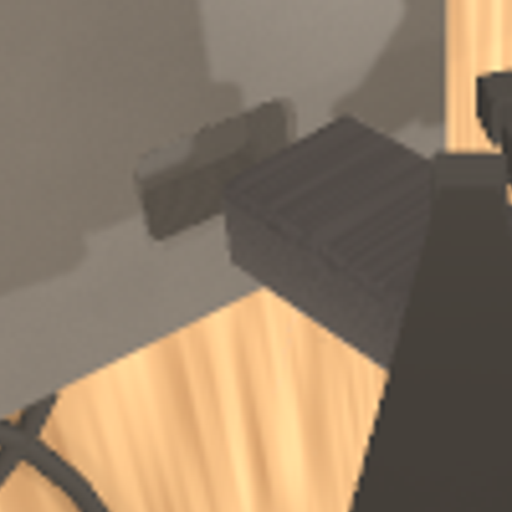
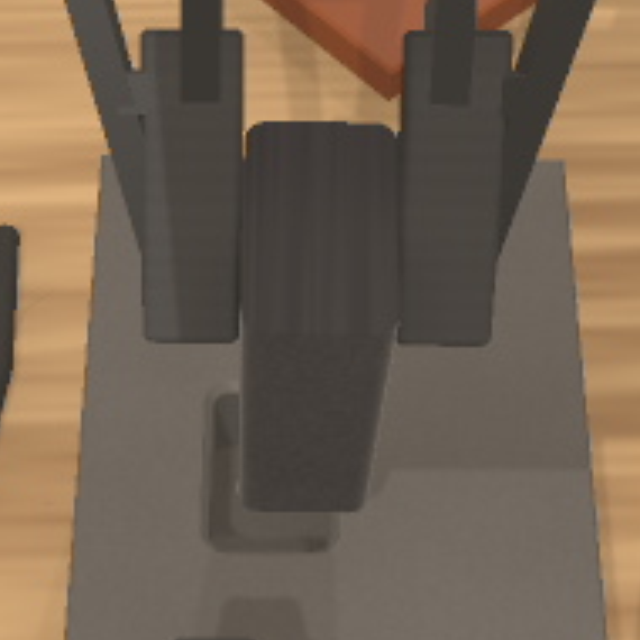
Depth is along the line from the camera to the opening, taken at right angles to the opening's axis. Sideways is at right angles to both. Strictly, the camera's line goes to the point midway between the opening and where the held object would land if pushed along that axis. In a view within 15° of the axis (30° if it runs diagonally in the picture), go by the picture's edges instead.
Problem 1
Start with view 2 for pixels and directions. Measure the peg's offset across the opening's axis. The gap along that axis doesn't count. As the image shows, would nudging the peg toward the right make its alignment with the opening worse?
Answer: Yes
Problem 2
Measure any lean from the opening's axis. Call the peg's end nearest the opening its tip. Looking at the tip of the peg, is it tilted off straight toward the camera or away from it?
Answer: Away
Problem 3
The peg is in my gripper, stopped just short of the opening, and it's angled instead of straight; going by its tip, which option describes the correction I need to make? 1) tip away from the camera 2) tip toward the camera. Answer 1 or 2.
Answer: 2
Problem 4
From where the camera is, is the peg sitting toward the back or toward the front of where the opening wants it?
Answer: front
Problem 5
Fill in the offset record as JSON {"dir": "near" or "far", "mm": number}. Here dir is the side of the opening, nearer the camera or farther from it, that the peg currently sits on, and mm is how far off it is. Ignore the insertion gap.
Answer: {"dir": "near", "mm": 2.9}
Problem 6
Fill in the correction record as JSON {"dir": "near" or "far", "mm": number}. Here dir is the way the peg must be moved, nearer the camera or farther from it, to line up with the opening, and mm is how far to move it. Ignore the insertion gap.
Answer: {"dir": "far", "mm": 2.9}
